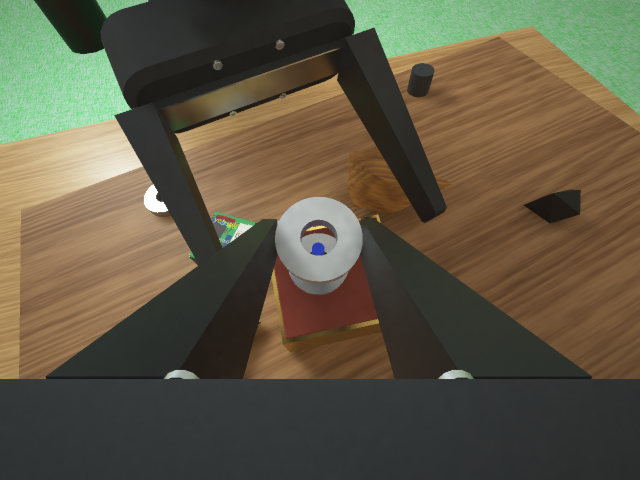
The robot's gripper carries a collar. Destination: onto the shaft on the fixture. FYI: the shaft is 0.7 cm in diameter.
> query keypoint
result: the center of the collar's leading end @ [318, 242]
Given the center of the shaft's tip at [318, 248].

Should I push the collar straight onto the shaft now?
Yes. It's lined up and straight, so slide it straight on.
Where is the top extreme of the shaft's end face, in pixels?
[318, 242]
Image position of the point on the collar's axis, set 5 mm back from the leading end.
[318, 239]
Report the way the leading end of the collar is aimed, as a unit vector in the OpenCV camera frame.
[0.00, 0.28, 0.96]
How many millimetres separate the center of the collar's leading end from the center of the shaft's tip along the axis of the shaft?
Hard to tell from nearly end-on: probably 4 to 22 mm. A side view would settle it.
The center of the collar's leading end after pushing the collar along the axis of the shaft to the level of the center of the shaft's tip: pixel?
[318, 248]
